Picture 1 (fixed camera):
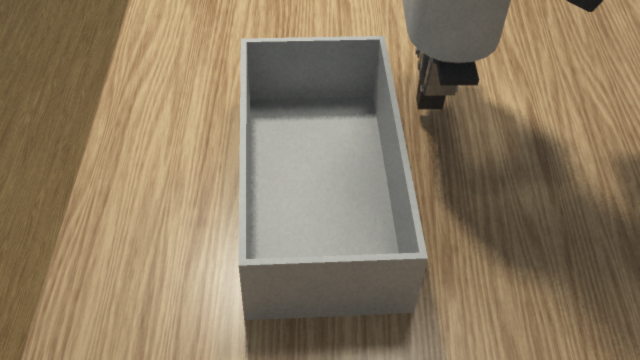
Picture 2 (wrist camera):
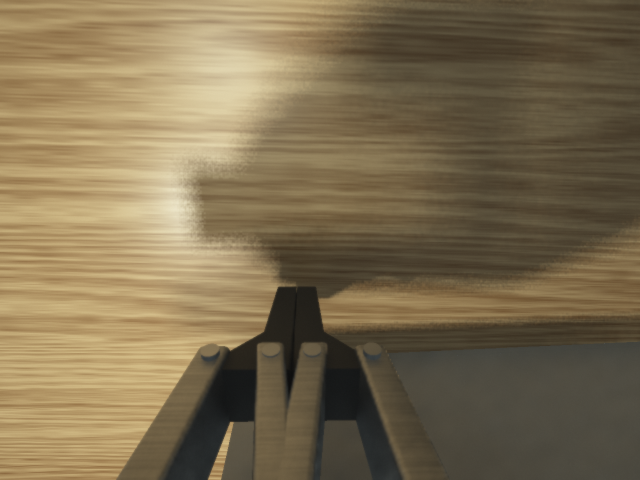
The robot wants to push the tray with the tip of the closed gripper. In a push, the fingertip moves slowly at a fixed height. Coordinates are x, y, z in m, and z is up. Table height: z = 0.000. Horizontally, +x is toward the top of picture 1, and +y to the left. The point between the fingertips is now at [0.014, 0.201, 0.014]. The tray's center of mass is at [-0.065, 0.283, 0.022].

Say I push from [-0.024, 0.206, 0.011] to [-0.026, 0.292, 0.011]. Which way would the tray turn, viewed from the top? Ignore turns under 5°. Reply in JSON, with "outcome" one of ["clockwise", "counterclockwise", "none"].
{"outcome": "counterclockwise"}
